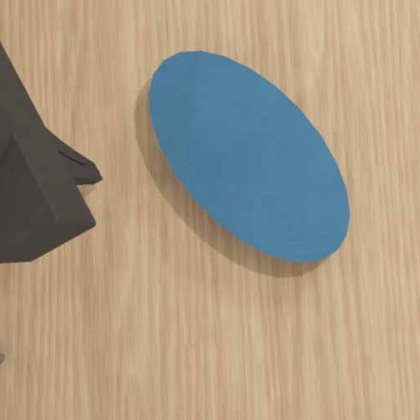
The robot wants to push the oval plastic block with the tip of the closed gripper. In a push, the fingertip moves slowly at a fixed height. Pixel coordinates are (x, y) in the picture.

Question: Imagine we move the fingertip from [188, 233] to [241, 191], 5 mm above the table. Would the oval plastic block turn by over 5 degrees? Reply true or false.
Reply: true

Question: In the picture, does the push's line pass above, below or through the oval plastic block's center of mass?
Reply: Below it

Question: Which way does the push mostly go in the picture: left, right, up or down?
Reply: right
